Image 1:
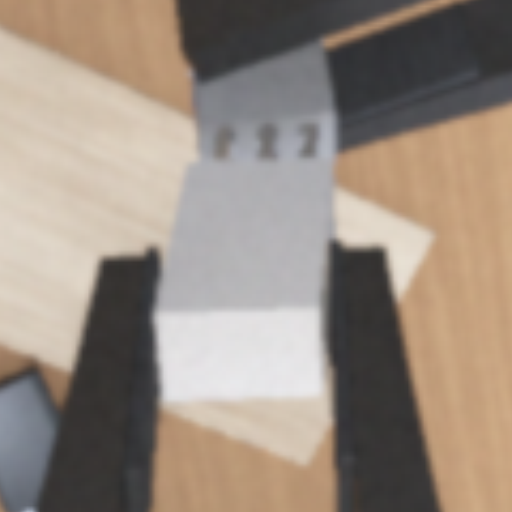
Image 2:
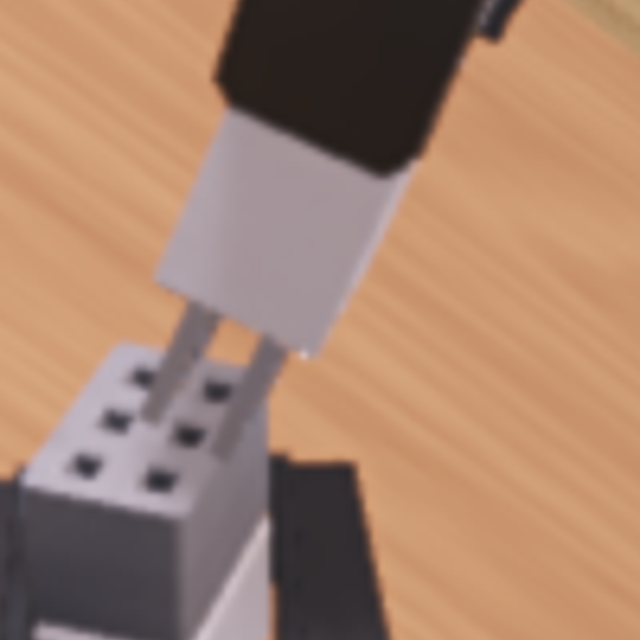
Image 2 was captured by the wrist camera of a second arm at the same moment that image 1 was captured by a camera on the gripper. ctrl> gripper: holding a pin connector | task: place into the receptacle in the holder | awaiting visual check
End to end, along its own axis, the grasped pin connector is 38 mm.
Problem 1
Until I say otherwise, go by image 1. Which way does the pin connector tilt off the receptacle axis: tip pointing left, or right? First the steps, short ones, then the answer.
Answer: Tip at (271, 147)
30 mm back along its center line: (247, 308)
If it were straight, that would be at (300, 367)
The difference has a component of 44.2 px left
At about 9.6 px/mm, that's 44.2 / 9.6 = 4.6 mm
Its rear end leans asin(4.6 / 30) = 9° that way, so its tip points right
=> Right

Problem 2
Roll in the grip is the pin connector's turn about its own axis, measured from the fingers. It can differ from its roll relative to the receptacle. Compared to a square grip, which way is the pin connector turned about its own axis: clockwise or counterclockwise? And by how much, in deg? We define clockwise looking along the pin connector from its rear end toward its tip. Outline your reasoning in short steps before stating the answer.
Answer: Across its tip, its midline runs from (221, 148) to (320, 146)
Square in the fingers, that would run from (221, 146) to (320, 148)
So it's rolled about 3° counterclockwise
=> Counterclockwise, 3°

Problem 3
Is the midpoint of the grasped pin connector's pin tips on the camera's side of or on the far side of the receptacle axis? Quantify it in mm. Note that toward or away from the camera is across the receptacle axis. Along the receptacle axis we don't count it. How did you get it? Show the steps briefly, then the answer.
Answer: Image 1: tip at (271, 147), receptacle at (267, 148)
Image 2: tip at (207, 400), receptacle at (149, 425)
Let g be the gap along the axis, d the offset away from image 1's camera, and s the offset to the right in image 1
s ≈ 0.5 mm
In image 1 it looks 0.0 mm out along the axis: 0.8 g + 0.6 d = 0.0
In image 2 it looks 3.8 mm across the axis (right is positive): -0.95 d - 0.32 s = 3.8
Solving: g = 3.1 mm, d = -4.2 mm
=> Camera's side, 4.2 mm

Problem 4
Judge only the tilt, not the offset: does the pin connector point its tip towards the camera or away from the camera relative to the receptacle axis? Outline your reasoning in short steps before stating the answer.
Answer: If it were straight, the pin connector would be seen about 53° from end-on
It's seen about 34° from end-on
Its rear end leans 53 - 34 = 19° towards the camera, so its tip points away from the camera
=> Away
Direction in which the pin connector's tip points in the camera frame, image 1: [-0.08, -0.46, 0.89]
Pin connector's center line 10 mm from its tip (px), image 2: (263, 277)
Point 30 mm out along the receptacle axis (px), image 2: (138, 30)
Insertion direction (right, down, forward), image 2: [-0.05, 0.89, 0.46]
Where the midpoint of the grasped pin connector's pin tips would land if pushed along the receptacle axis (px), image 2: (208, 438)
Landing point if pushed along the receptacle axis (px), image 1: (268, 126)

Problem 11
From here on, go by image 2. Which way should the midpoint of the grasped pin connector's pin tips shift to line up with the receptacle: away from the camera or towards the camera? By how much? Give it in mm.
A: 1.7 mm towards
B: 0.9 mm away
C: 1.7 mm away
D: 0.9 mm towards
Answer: C

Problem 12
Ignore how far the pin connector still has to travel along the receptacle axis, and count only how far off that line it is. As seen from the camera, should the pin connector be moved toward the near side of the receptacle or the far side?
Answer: far
